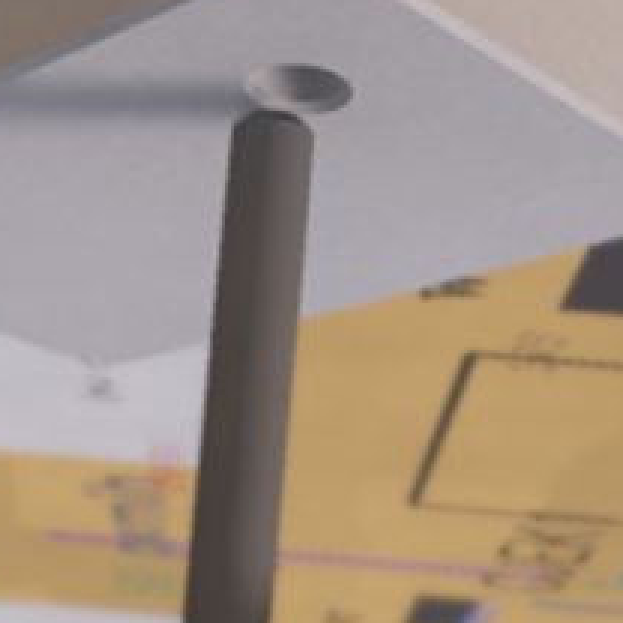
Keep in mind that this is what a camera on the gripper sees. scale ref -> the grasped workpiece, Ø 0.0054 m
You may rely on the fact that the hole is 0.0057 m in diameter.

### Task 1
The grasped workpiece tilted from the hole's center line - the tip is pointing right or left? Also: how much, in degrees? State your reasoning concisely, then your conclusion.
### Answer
Tip at (274, 119)
30 mm back along its center line: (229, 589)
If it were straight, that would be at (232, 582)
The difference has a component of 3.2 px left
At about 16.9 px/mm, that's 3.2 / 16.9 = 0.2 mm
Its back end leans asin(0.2 / 30) = 0° that way
Answer: 0°
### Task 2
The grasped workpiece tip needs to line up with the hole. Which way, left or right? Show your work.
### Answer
Tip at (274, 119), hole at (298, 89)
Gap along the axis ≈ 1.2 mm
Pushed straight in, it lands at (275, 102)
Its miss has a component of 21.6 px left
Scale that way ≈ 15.85 px/mm
Offset = 21.6 / 15.85 = 1.4 mm
Answer: Right
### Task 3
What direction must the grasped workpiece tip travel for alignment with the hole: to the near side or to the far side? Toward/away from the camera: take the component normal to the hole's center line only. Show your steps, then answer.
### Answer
Tip at (274, 119), hole at (298, 89)
Gap along the axis ≈ 1.2 mm
Pushed straight in, it lands at (275, 102)
Its miss has a component of 14.4 px to the far side
Scale that way ≈ 7.15 px/mm
Offset = 14.4 / 7.15 = 2.0 mm
Answer: Near side
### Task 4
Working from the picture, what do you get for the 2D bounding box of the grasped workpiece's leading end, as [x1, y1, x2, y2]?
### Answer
[247, 108, 301, 129]
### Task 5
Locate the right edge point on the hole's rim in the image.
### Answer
(344, 93)
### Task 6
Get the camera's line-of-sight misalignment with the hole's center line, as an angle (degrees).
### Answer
63°
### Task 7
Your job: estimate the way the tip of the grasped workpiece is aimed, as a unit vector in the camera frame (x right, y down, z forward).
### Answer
[0.09, -0.97, 0.23]
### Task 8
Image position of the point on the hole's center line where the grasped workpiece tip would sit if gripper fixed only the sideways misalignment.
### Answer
(297, 106)
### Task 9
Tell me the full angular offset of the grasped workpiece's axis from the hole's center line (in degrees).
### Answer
5°
